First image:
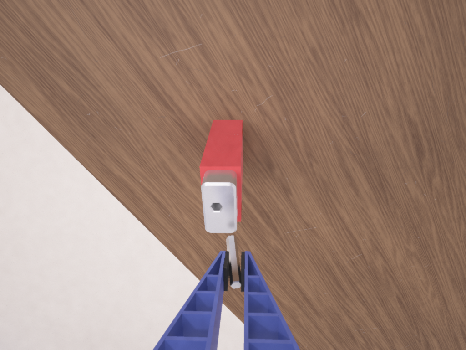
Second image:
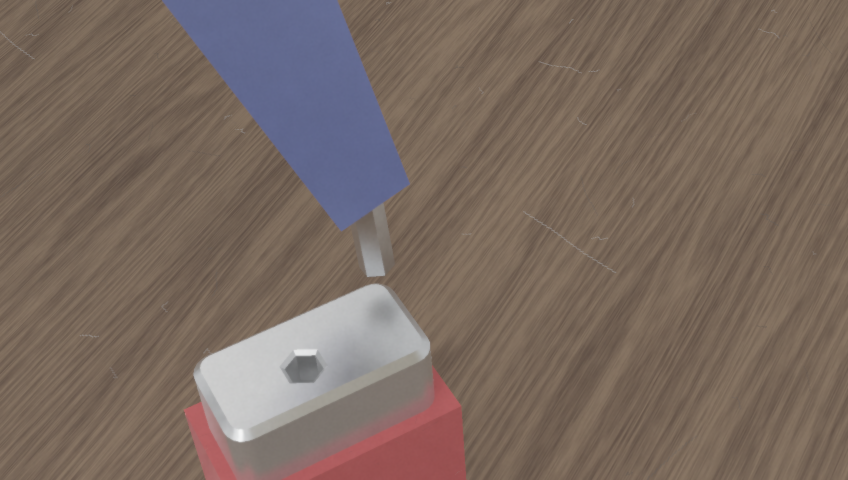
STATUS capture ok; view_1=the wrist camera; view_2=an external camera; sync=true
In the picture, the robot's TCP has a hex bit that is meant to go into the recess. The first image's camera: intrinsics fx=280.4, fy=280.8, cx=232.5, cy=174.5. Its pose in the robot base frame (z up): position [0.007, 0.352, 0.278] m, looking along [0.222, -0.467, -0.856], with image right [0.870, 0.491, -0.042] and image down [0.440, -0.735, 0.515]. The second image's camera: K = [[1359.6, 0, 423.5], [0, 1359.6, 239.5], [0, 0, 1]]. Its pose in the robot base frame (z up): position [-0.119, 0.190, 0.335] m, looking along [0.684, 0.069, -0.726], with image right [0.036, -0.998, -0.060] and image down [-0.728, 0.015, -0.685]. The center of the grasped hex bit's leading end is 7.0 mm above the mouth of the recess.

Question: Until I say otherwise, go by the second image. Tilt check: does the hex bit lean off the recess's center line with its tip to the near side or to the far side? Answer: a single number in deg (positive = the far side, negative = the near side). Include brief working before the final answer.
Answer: Tip at (377, 267)
10 mm back along its center line: (370, 231)
If it were straight, that would be at (373, 234)
The difference has a component of 4.1 px to the far side
At about 3.51 px/mm, that's 4.1 / 3.51 = 1.2 mm
Its rear end leans asin(1.2 / 10) = 7° that way, so its tip points to the near side
So: -7
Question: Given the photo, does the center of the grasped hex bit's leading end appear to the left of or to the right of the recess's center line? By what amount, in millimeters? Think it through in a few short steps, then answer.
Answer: Tip at (377, 267), recess at (303, 366)
Gap along the axis ≈ 7.0 mm
Pushed straight in, it lands at (380, 289)
Its miss has a component of 87.9 px right
Scale that way ≈ 4.79 px/mm
Offset = 87.9 / 4.79 = 18.4 mm
So: 18.4 mm right
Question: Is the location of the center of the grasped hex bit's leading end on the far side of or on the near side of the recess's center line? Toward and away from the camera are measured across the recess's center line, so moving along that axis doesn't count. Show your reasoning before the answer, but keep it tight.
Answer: The second image: tip at (377, 267), recess at (303, 366)
The first image: tip at (231, 238), recess at (216, 207)
Let g be the gap along the axis, d the offset away from the second image's camera, and s the offset to the right in the second image
s ≈ 18.4 mm
In the second image it looks 17.2 mm out along the axis: 0.63 g + 0.78 d - 0.04 s = 17.2
In the first image it looks 14.1 mm across the axis (right is positive): 0.99 d - 0.16 s = 14.1
Solving: g = 7.2 mm, d = 17.2 mm
So: far side
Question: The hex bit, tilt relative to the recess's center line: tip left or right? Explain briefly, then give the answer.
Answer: Tip at (377, 267)
10 mm back along its center line: (370, 231)
If it were straight, that would be at (373, 234)
The difference has a component of 2.4 px left
At about 4.87 px/mm, that's 2.4 / 4.87 = 0.5 mm
Its rear end leans asin(0.5 / 10) = 3° that way, so its tip points right
So: right
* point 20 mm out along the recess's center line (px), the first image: (213, 226)
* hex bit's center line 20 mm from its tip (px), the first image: (233, 259)
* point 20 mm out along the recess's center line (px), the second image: (290, 302)
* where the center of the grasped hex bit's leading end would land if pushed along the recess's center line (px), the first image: (231, 231)
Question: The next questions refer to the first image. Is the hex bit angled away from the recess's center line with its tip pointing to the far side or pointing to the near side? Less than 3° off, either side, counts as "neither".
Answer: neither
